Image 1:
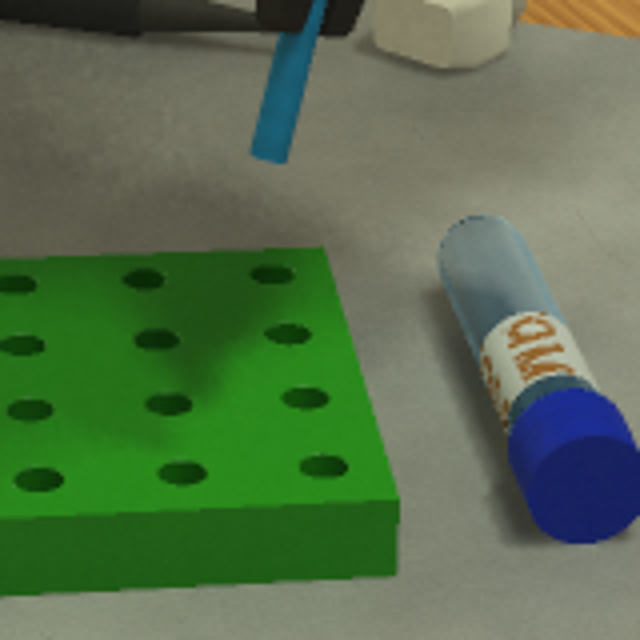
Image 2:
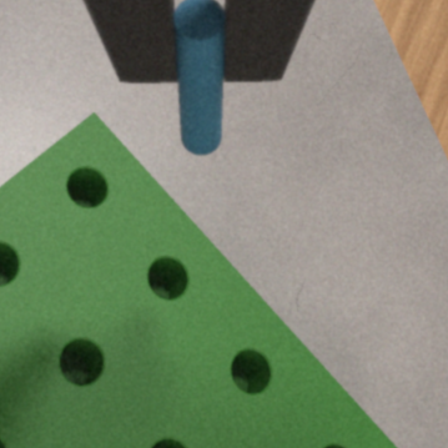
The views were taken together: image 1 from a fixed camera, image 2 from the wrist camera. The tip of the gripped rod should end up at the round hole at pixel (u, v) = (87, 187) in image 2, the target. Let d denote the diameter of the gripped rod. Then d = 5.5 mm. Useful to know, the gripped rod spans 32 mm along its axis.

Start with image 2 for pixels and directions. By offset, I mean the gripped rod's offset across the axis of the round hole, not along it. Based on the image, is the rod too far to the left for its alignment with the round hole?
No

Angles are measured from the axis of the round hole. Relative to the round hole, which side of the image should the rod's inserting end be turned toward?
Left

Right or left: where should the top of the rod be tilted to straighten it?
right

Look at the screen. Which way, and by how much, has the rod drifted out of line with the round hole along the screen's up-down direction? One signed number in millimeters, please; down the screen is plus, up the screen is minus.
+9 mm

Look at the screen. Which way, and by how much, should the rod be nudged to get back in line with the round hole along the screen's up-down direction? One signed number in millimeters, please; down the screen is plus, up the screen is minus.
-9 mm

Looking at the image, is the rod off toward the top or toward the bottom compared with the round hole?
It's off toward the bottom of the image.
